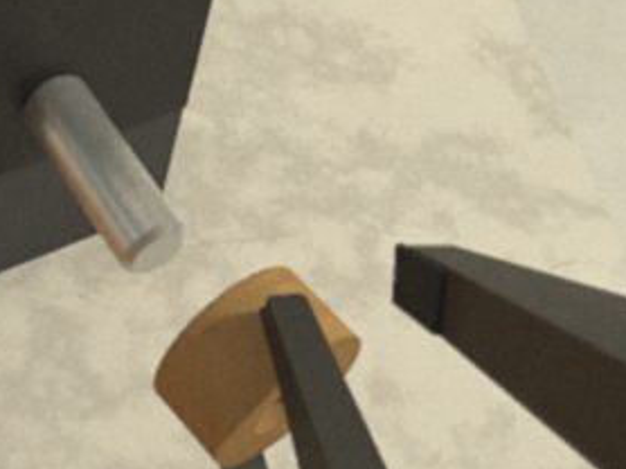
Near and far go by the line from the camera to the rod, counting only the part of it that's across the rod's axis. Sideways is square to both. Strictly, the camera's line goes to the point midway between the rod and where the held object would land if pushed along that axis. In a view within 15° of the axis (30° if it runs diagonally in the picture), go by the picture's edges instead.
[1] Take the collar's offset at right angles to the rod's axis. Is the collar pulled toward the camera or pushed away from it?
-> pulled

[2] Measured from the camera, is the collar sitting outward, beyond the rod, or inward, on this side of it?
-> Inward

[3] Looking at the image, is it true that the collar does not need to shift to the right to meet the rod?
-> Yes

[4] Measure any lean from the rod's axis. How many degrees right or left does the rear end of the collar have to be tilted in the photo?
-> 8° left.

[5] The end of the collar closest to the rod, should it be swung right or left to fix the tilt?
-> It should be swung right.

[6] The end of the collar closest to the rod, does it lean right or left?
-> It leans left.
